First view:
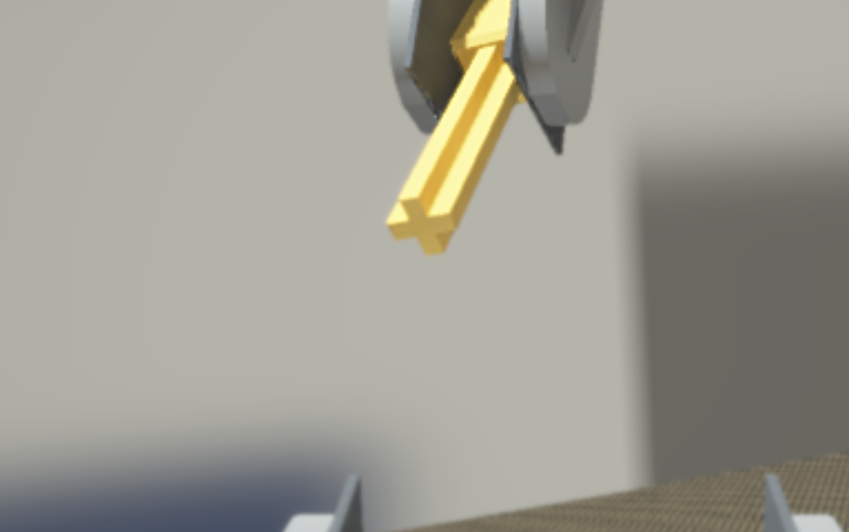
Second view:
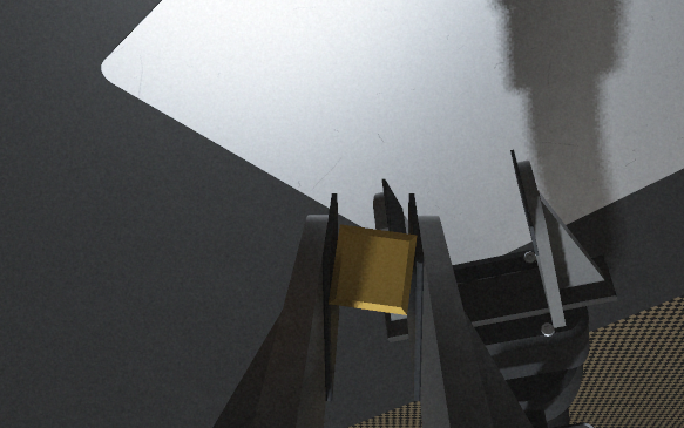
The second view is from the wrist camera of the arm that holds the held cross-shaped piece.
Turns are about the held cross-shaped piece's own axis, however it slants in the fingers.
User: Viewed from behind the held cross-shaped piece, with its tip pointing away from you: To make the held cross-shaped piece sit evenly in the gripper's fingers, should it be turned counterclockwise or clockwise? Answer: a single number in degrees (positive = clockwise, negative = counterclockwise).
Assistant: -8

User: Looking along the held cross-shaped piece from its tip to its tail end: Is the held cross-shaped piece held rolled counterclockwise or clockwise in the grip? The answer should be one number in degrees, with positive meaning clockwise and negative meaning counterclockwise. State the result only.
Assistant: -8

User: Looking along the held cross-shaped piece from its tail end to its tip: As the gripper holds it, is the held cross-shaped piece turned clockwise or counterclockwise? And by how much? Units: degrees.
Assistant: clockwise, 8°

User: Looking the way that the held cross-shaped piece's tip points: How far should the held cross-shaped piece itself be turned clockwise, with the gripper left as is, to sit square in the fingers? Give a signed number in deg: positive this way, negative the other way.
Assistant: -8
